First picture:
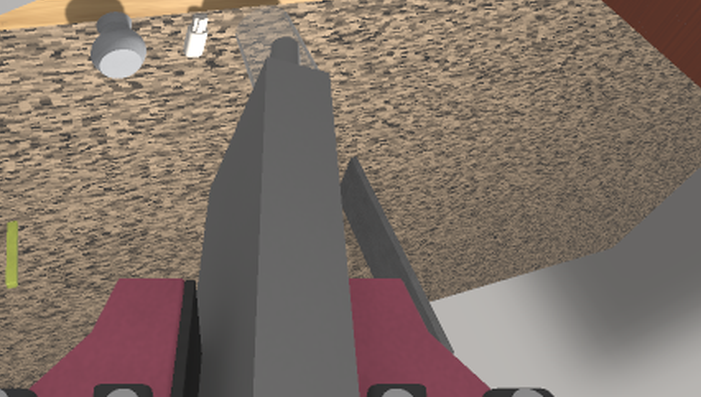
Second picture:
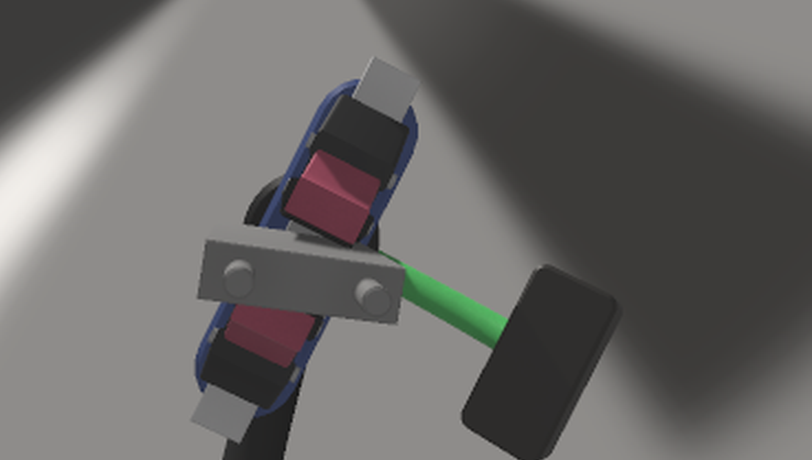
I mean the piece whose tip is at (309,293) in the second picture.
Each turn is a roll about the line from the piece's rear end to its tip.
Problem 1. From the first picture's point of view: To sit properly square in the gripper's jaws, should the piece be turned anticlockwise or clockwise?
anticlockwise
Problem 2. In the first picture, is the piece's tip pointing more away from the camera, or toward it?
away
